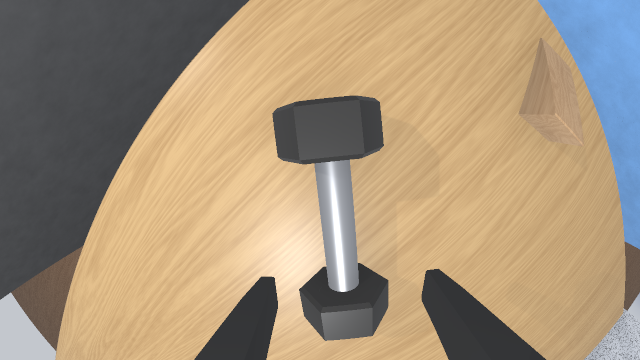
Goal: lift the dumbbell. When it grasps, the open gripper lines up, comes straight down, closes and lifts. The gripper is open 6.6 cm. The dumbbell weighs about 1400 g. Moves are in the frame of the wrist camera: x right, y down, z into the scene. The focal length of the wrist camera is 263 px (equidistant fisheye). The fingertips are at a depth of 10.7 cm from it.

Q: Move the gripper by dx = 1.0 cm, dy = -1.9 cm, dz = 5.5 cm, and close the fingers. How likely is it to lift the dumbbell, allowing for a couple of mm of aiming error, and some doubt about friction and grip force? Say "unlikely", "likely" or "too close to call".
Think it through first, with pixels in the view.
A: Open fingertips: (305, 226) and (408, 222)
Their height above the table: 5.3 cm
Way in: clear.
Between the pads: nothing. They close 1.0 cm short of it.
Answer: unlikely
